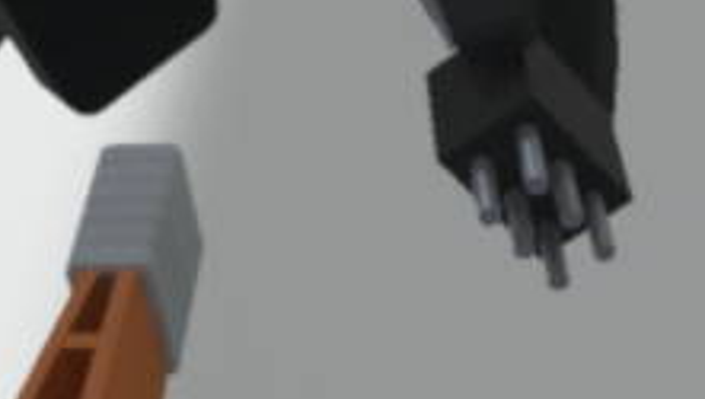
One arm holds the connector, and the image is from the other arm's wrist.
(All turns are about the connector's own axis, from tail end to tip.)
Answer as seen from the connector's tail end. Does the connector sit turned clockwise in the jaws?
yes
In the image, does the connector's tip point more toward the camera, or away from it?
toward
